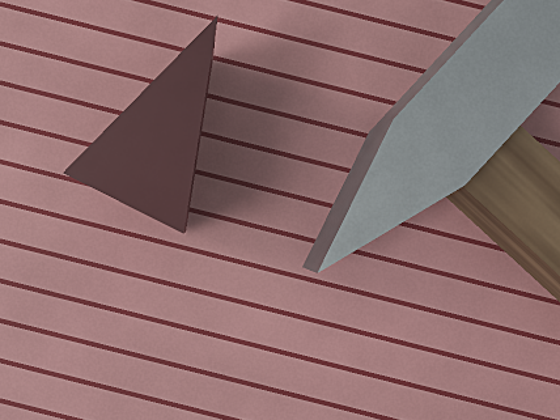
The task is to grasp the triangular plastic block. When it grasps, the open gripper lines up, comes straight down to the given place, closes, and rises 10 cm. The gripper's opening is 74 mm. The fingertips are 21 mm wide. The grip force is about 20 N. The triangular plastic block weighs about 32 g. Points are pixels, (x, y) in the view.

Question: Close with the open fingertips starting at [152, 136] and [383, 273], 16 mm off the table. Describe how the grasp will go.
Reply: A finger hits the triangular plastic block on the way in.
